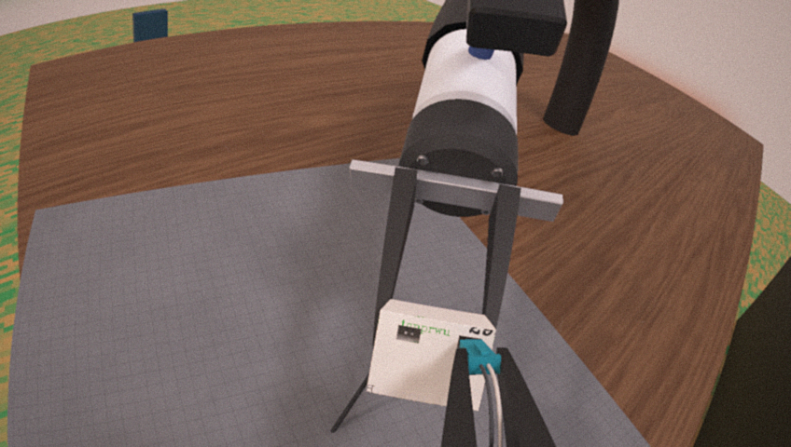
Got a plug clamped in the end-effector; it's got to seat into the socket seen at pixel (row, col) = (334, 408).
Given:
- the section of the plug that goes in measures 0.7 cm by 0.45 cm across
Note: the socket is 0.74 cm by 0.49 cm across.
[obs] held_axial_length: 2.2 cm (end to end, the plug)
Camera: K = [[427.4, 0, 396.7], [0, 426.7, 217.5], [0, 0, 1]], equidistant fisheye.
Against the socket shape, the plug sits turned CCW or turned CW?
CCW
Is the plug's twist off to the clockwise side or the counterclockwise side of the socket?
counterclockwise
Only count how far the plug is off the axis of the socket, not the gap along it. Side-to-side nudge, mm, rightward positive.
-19.4 mm
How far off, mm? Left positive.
-19.4 mm
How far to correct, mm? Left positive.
19.4 mm
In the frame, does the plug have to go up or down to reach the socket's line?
It has to go up in the frame.
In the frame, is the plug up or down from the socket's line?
It's down from the line in the frame.
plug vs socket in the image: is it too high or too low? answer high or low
low
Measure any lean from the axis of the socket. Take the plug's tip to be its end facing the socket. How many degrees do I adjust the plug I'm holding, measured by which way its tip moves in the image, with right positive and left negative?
5°
